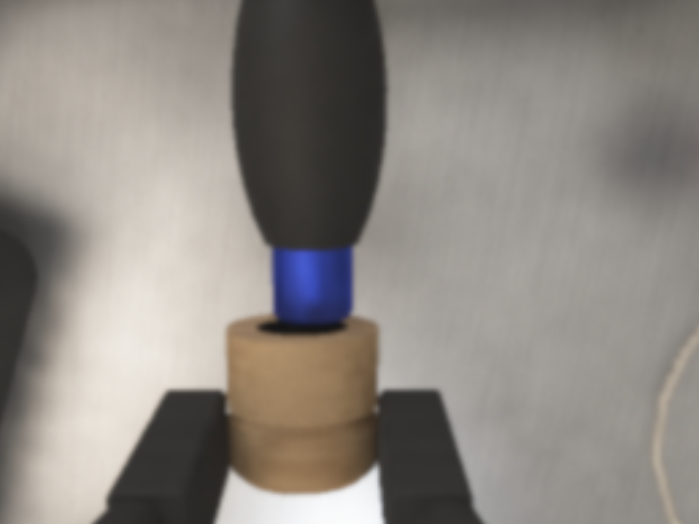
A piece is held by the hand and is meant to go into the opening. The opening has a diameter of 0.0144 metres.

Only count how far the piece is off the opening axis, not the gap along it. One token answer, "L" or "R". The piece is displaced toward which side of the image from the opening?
R

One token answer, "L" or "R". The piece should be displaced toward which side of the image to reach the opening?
L

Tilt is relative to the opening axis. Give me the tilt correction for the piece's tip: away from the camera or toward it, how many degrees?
Toward the camera, 4°

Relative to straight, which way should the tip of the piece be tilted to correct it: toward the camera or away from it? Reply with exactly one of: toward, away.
toward

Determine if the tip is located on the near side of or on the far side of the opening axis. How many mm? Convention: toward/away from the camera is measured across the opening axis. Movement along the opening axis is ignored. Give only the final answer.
Far side, 1 mm
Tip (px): (312, 314)
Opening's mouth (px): (302, 326)
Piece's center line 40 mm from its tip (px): (308, 43)
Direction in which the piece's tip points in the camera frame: [0.00, 0.96, 0.29]
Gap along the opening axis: 2 mm
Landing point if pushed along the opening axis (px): (312, 324)
